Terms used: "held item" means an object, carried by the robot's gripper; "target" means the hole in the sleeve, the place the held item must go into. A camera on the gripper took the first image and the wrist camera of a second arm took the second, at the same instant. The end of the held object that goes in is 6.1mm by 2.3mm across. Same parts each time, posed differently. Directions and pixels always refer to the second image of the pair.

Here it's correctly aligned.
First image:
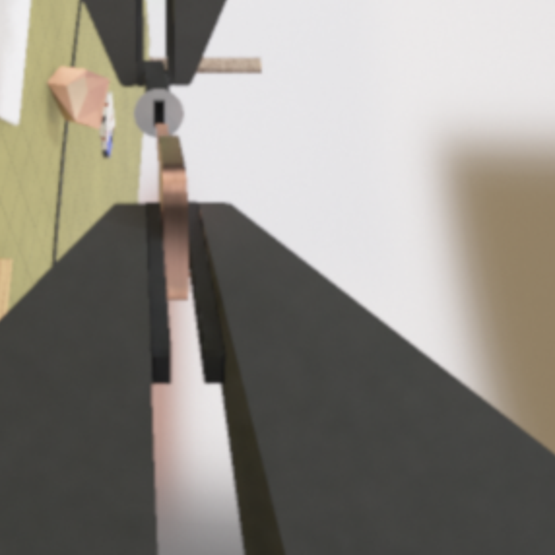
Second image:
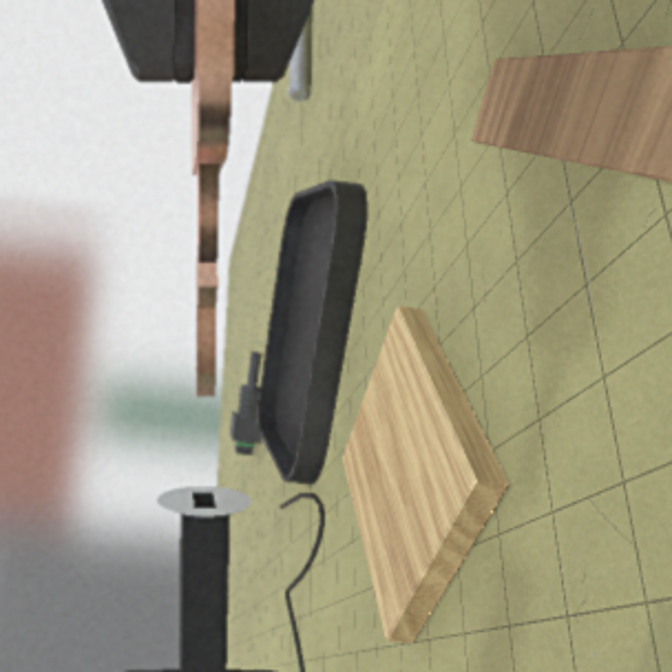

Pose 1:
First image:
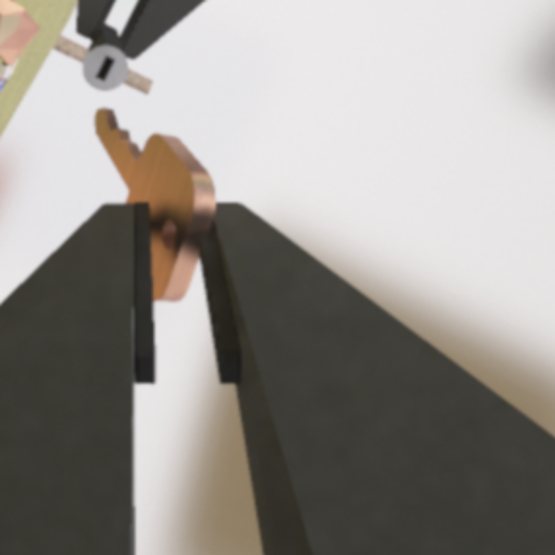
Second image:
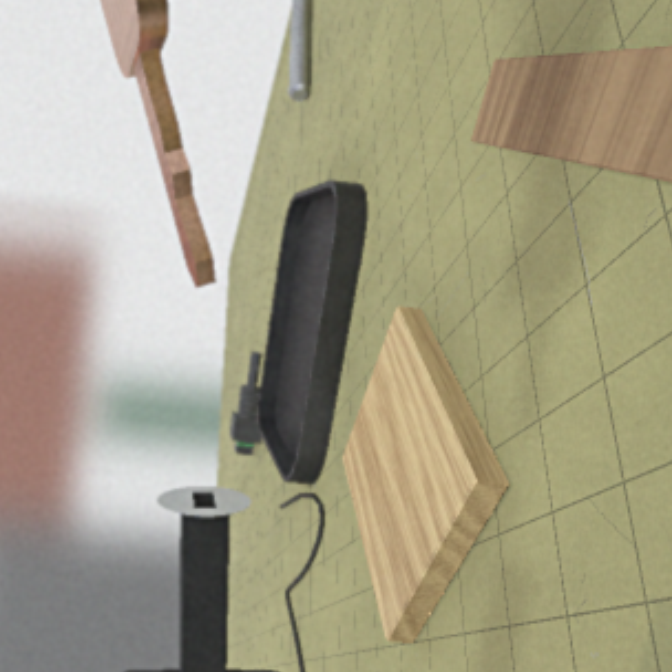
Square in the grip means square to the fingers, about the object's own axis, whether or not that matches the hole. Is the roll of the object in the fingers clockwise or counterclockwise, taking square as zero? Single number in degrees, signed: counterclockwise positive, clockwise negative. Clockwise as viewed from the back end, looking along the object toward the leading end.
-19
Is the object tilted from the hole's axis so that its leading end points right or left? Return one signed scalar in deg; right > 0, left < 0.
16
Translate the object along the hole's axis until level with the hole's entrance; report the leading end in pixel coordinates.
x=203, y=492
